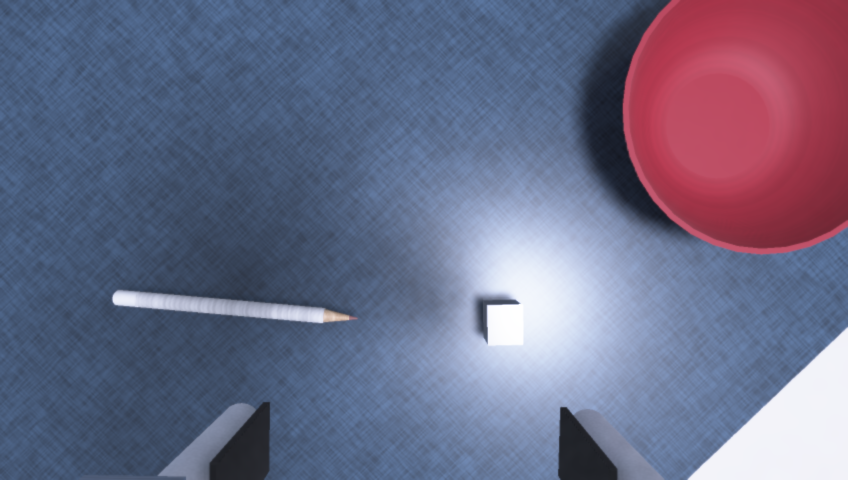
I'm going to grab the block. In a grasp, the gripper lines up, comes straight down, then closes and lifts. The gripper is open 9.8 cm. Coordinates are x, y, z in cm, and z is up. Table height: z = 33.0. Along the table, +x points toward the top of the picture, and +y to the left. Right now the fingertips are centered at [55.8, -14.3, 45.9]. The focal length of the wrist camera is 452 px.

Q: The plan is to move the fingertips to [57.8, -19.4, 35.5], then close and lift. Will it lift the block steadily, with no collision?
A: No.

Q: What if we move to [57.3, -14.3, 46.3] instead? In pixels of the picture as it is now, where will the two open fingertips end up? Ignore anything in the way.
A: [265, 396] and [562, 401]

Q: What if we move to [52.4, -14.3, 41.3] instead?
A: [304, 465] and [526, 468]

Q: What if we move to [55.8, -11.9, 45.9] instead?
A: [199, 436] and [489, 441]
